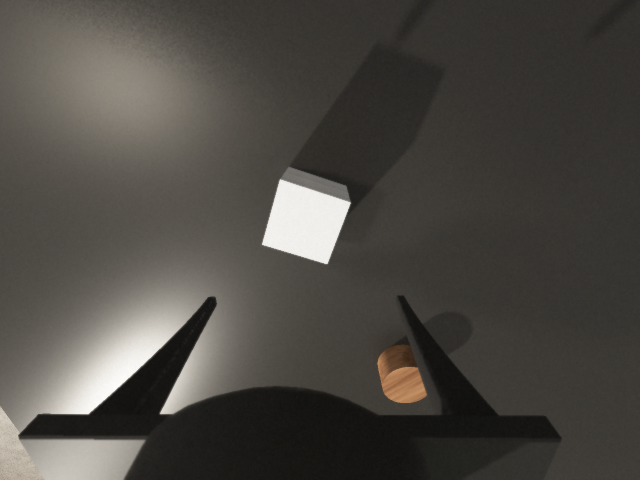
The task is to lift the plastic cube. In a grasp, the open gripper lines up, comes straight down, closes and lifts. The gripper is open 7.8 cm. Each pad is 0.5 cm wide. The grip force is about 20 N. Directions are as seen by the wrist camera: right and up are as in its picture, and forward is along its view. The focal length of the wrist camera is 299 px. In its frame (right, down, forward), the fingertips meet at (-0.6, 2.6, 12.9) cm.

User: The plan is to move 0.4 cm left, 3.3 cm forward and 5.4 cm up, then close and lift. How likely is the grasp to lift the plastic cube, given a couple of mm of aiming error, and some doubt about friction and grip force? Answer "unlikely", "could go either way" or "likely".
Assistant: could go either way

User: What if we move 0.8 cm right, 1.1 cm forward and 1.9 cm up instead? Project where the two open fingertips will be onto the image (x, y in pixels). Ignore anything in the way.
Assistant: (241, 255) and (407, 253)

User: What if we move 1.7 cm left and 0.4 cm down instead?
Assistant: (178, 308) and (357, 307)
